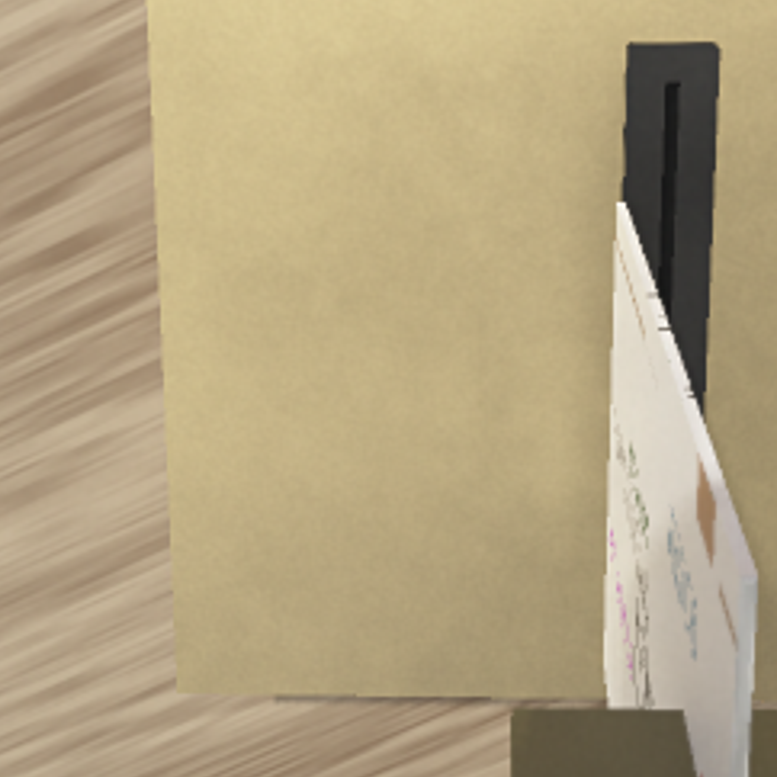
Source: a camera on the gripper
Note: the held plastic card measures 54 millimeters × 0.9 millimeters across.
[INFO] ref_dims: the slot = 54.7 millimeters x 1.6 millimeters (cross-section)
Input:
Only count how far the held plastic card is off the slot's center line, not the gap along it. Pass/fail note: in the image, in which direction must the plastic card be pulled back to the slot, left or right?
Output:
Right
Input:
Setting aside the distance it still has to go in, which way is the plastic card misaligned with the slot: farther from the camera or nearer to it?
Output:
Farther
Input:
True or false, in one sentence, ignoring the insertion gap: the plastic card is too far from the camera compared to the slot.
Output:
True, it is too far from the camera.
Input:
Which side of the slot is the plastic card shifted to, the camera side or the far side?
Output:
The far side, 9 mm.
